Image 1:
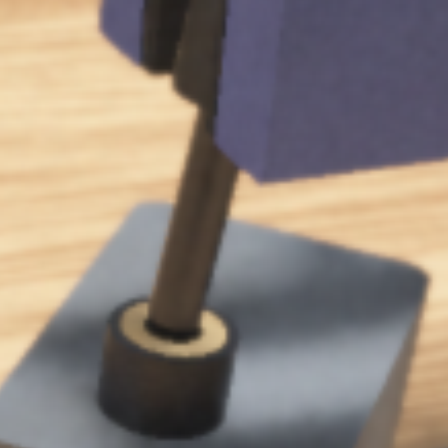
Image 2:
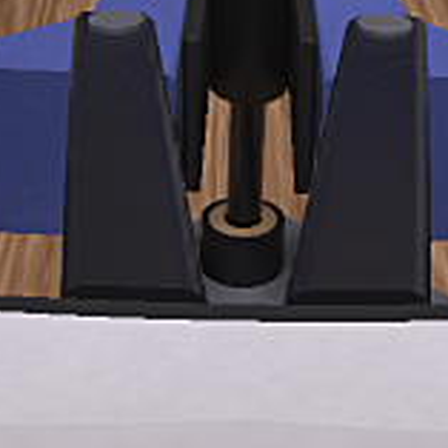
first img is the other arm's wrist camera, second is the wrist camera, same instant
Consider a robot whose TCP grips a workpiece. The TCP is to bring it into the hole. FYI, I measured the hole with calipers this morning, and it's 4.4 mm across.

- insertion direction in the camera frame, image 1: [-0.07, 0.83, 0.55]
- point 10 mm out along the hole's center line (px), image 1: (193, 205)
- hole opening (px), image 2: (242, 218)
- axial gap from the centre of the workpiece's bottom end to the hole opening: 0.3 mm
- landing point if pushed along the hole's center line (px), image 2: (244, 218)
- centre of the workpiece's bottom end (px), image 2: (244, 215)
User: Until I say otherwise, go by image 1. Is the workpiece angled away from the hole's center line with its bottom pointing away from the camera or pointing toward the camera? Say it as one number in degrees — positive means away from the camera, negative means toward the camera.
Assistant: -3
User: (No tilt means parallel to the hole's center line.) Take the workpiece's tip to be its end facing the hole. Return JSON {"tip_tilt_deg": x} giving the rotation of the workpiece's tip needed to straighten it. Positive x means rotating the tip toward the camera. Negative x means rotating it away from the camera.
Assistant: {"tip_tilt_deg": -3}
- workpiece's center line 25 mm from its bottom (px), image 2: (250, 27)
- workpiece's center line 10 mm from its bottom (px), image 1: (203, 200)
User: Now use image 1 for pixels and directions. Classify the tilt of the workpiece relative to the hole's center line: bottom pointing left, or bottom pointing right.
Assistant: left
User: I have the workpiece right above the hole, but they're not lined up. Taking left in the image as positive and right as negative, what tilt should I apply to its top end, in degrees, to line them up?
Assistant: 5°
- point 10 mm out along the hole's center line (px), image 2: (244, 143)
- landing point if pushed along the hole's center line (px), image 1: (171, 327)
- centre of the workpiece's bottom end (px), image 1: (172, 324)
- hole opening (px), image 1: (173, 328)
